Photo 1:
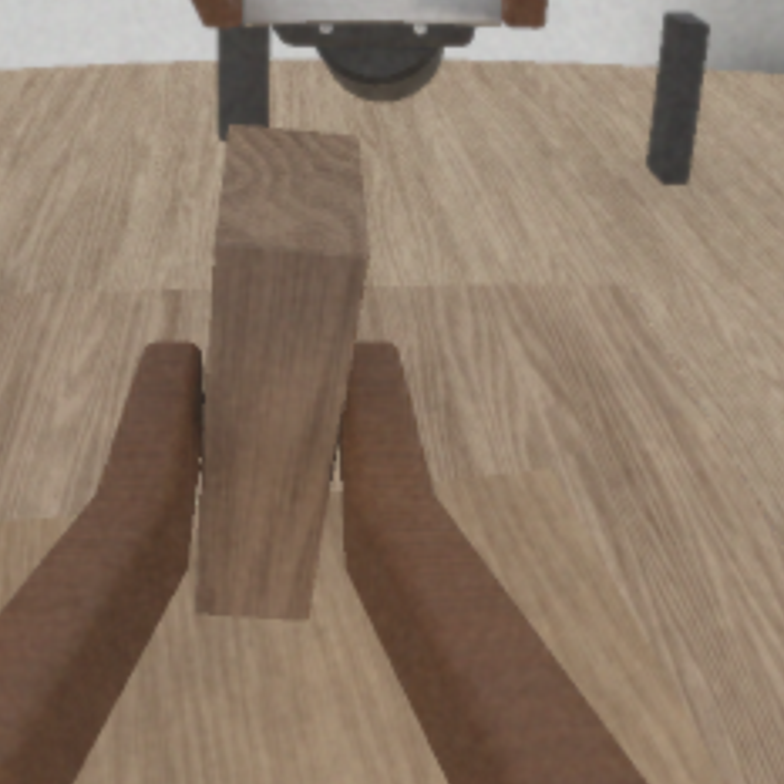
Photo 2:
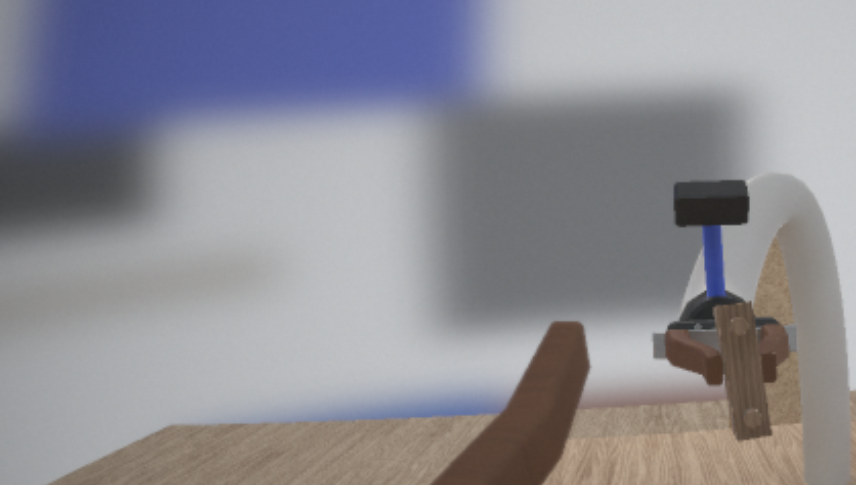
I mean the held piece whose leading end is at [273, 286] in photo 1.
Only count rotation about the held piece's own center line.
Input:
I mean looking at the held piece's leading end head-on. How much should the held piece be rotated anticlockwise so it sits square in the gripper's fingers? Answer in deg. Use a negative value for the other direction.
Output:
-6
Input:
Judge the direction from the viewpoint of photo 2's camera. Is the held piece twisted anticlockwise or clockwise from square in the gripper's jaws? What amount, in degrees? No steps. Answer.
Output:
6° anticlockwise
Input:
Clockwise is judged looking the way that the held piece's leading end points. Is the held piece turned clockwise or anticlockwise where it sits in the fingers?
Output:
Clockwise
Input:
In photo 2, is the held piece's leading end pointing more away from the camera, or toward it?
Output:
Toward
